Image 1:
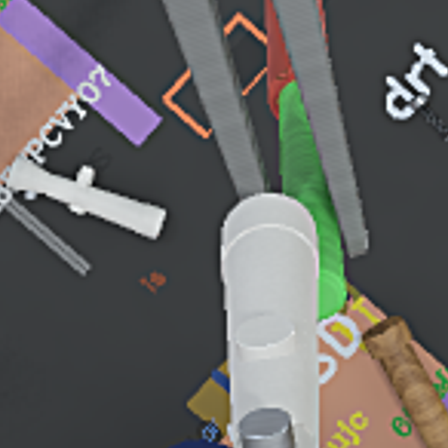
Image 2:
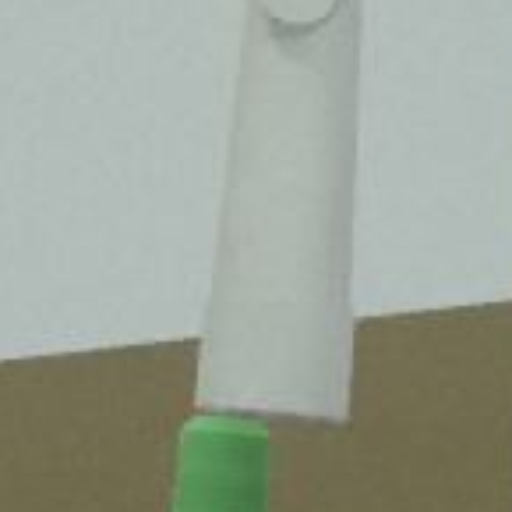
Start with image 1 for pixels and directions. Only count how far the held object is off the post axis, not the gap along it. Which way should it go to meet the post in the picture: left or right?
Right
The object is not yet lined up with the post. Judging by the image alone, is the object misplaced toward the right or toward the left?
Toward the left
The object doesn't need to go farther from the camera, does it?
Yes, it does.
